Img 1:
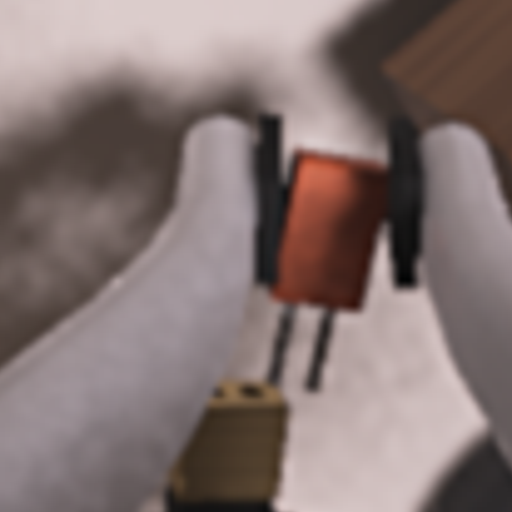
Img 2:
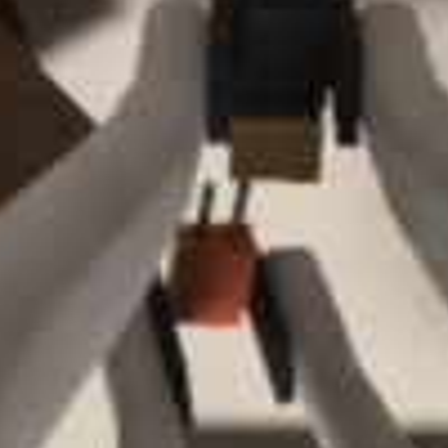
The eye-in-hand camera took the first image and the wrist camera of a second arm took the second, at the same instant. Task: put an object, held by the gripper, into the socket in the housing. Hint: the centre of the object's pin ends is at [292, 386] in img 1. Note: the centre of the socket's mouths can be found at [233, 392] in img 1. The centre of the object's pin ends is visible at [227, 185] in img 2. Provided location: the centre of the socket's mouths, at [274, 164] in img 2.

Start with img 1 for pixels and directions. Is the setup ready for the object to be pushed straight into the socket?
No. Tilt the object's tail end 6 deg left and 4 deg to the near side, pivoting on its leading end. Twist it 5 deg counterclockwise, as seen from its tail end. Move the object 5.0 mm left. Then guide it straight in.
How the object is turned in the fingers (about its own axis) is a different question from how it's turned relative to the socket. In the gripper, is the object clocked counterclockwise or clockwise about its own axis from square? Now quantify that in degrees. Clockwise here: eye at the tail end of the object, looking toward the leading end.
Can't tell exactly from this view: somewhere between 1 deg counterclockwise and 31 deg counterclockwise. I'd look again from closer, or from another side.
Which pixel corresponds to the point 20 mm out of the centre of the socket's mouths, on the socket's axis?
[257, 173]
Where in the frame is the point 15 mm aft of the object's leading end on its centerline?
[329, 222]
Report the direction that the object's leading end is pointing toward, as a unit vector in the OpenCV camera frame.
[-0.20, 0.95, 0.23]
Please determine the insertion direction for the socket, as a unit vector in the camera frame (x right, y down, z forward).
[-0.10, 0.95, 0.30]
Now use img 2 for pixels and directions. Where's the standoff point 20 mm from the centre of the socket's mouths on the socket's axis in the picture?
[267, 296]
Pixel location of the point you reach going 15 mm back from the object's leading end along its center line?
[208, 278]
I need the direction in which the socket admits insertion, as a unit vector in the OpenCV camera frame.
[0.01, -0.76, -0.65]
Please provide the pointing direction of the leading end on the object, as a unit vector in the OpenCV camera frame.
[0.12, -0.72, -0.68]
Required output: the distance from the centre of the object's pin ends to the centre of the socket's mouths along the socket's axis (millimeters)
1.3
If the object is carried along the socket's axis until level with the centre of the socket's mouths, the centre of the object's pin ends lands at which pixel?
[227, 176]
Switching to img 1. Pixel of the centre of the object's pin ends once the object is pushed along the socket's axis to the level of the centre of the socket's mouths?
[290, 400]
